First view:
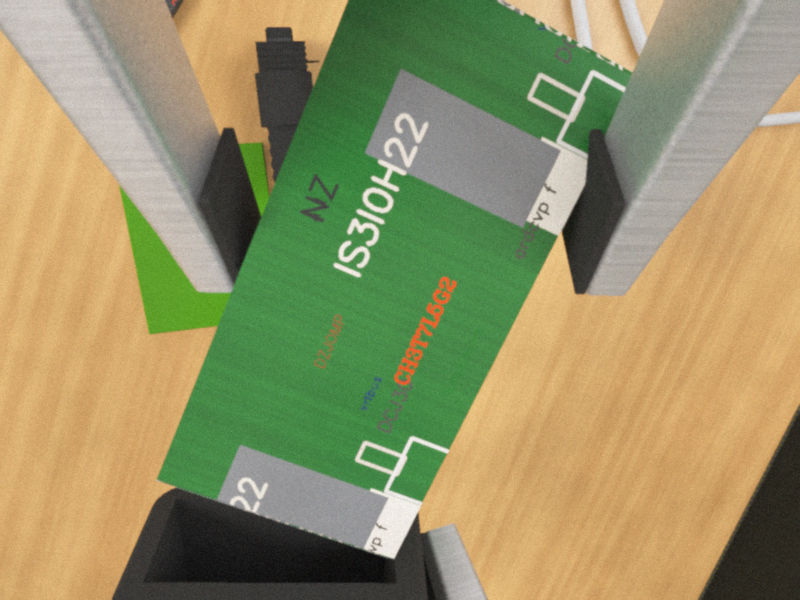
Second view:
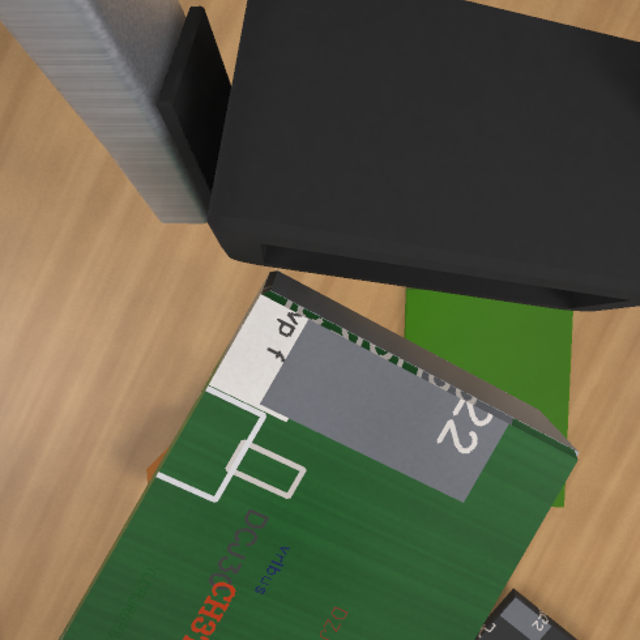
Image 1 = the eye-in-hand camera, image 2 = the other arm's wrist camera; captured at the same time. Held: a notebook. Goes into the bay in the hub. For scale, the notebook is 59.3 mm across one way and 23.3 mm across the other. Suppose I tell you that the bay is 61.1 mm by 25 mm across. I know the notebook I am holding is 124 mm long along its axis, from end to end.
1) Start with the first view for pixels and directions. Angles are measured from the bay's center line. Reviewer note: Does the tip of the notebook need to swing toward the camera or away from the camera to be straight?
The tip needs to swing 11° away from the camera.

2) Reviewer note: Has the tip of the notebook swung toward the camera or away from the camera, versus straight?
The tip has swung 11° toward the camera.

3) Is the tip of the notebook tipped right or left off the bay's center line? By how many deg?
Left, 22°

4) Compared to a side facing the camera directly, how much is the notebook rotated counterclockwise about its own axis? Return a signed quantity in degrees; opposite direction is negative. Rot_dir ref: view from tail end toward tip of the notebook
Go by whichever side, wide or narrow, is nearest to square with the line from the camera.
7

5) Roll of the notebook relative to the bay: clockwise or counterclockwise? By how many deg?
Clockwise, 2°

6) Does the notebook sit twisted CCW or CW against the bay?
It sits twisted 2° CW.

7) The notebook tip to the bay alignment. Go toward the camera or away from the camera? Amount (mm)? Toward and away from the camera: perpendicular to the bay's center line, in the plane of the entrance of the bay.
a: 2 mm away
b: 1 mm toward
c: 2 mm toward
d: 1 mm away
c

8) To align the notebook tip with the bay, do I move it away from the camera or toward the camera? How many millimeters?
Toward, 2 mm

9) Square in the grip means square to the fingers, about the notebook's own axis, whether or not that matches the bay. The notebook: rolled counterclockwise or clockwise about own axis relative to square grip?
Counterclockwise
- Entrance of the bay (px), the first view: (279, 538)
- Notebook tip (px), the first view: (284, 495)
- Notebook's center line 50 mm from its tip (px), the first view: (362, 323)
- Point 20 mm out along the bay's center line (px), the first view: (278, 484)
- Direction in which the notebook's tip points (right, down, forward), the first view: [-0.41, 0.89, 0.18]
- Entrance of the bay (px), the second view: (439, 280)
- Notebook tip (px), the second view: (420, 357)
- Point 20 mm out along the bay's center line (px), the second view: (425, 396)
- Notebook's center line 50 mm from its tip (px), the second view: (279, 603)
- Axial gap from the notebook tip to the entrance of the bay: 14 mm
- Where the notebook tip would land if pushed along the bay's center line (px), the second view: (430, 281)
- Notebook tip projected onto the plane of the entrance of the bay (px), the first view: (285, 531)
